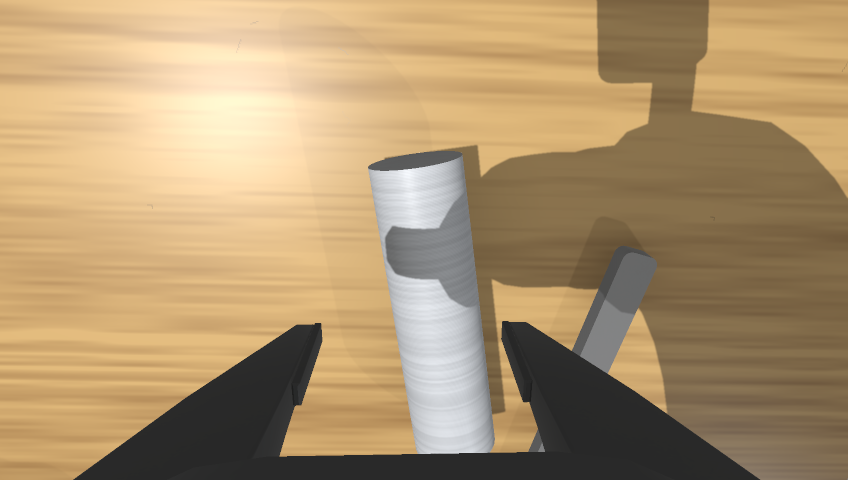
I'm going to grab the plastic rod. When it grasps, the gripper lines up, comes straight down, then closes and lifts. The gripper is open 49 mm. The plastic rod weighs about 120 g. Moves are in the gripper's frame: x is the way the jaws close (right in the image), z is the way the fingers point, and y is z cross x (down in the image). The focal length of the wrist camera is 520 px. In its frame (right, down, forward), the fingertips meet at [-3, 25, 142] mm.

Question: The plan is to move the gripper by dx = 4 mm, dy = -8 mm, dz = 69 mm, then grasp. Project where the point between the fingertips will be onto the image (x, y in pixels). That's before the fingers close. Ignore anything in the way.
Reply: [420, 232]

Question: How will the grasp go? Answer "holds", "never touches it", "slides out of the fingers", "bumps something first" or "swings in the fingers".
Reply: holds

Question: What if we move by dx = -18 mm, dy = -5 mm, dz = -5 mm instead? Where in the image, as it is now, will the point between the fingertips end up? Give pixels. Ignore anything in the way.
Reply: [342, 324]

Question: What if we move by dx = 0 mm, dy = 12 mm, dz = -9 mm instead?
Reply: [412, 388]
